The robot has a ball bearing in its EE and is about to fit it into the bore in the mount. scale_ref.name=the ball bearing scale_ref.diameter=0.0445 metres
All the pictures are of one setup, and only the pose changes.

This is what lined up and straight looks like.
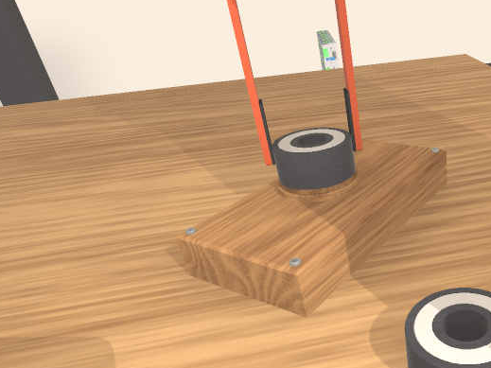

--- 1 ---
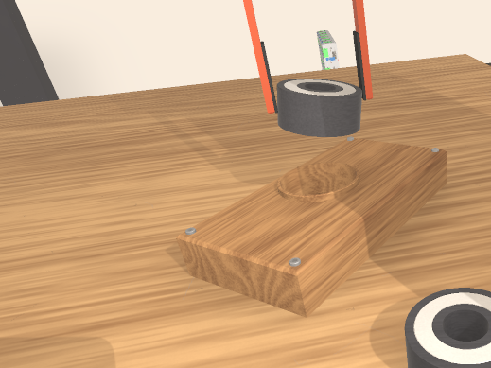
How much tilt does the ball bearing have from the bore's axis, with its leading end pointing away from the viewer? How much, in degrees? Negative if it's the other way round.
0
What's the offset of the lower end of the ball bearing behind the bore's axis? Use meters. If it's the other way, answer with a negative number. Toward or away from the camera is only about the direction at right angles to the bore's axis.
-0.0025

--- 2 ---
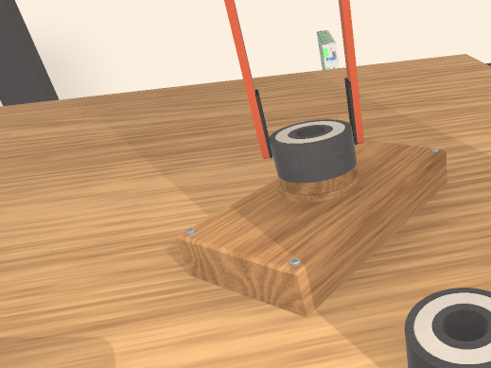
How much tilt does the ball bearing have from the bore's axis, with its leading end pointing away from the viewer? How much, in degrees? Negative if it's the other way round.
-1
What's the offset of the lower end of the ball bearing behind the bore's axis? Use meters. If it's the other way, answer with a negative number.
-0.0088

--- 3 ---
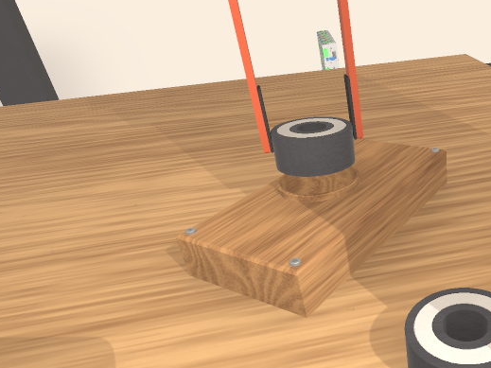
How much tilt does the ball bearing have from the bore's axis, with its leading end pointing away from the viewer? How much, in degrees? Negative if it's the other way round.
-2
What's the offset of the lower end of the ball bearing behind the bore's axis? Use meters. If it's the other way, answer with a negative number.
-0.0024

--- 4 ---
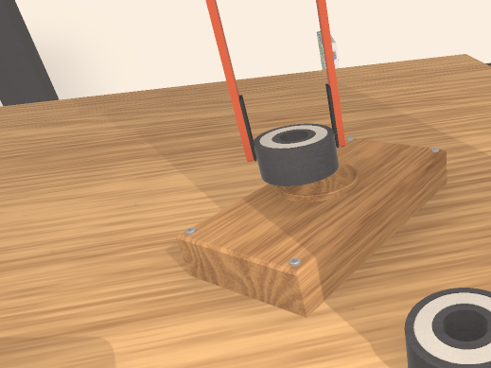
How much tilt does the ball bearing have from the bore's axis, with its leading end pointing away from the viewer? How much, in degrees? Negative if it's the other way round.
0

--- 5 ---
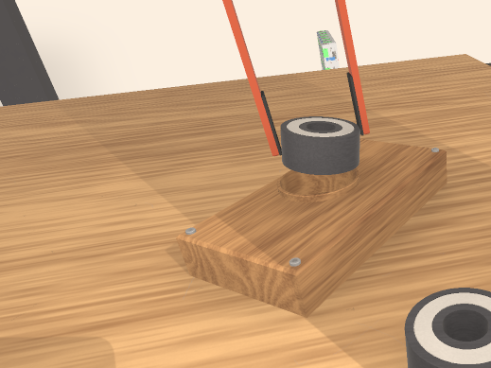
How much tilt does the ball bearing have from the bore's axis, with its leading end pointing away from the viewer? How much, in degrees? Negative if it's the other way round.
0
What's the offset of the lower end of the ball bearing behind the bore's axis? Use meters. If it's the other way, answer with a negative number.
0.0037

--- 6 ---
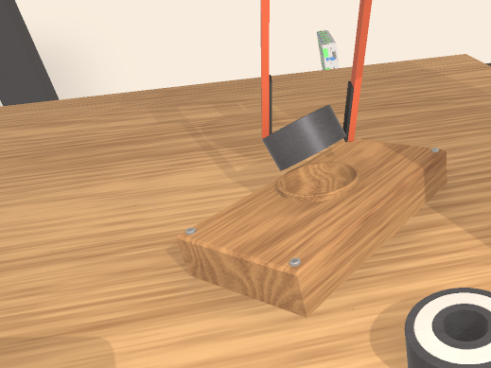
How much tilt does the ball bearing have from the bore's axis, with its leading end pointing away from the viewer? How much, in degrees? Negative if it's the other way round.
-18
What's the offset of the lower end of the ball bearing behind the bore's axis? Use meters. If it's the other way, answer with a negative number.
0.0115

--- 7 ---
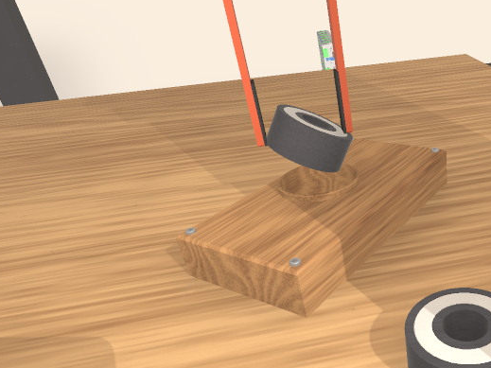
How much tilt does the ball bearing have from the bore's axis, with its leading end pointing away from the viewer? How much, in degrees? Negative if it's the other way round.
-2
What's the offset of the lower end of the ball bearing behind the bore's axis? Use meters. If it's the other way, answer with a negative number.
0.0033
